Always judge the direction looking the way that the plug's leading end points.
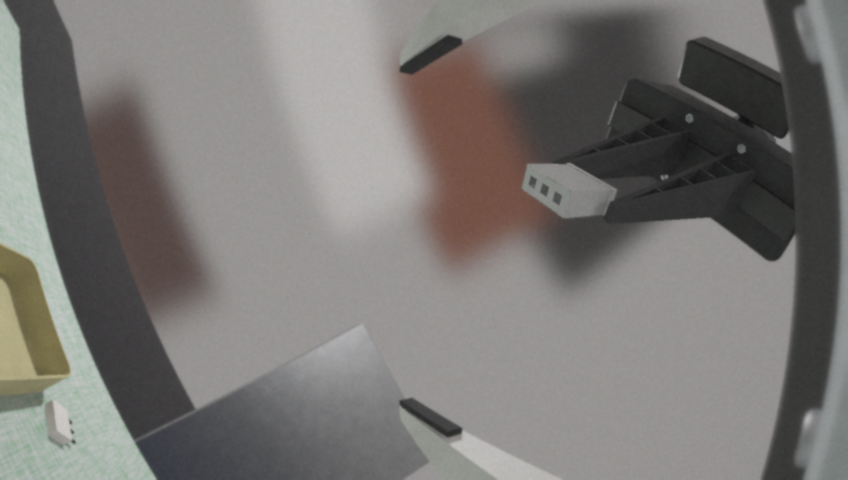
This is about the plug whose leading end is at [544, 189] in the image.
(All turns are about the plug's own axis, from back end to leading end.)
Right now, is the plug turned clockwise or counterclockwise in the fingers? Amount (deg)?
clockwise, 7°

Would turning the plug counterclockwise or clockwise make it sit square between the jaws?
counterclockwise
